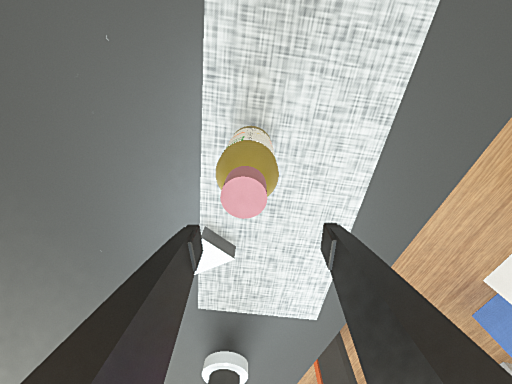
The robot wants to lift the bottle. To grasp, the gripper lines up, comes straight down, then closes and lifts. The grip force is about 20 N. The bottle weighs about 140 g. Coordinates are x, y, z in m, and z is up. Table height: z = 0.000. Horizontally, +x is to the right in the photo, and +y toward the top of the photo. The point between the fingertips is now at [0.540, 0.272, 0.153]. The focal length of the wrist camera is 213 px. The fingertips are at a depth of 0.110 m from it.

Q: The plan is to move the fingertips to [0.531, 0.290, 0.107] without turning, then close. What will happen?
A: It's held firmly, and lifts cleanly.
